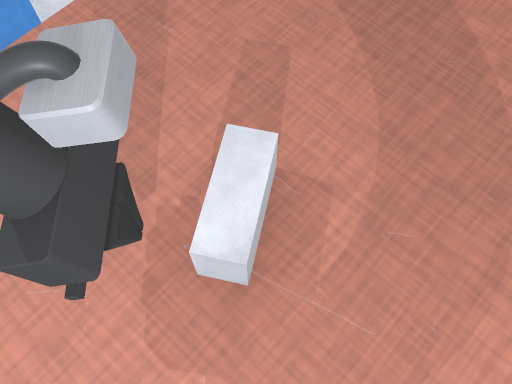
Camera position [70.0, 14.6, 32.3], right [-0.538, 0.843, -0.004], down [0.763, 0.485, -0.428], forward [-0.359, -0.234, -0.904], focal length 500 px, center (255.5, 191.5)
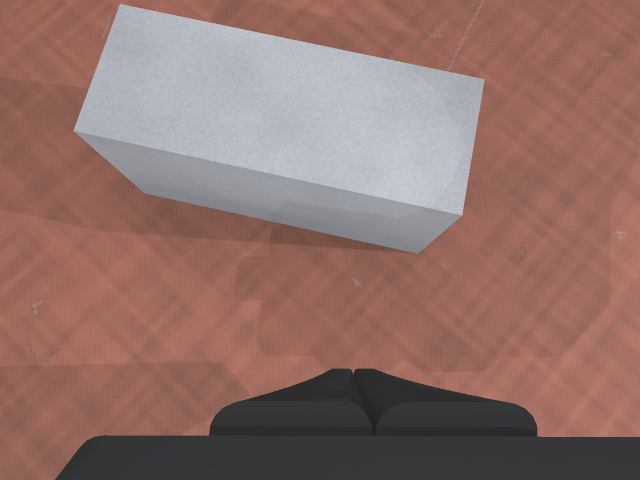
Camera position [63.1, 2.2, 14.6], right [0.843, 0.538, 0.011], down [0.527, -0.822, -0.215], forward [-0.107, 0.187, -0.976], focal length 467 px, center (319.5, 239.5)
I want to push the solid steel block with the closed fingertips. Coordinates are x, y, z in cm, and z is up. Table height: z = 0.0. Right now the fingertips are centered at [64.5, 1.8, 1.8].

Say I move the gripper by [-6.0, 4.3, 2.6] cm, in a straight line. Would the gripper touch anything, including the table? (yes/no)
yes
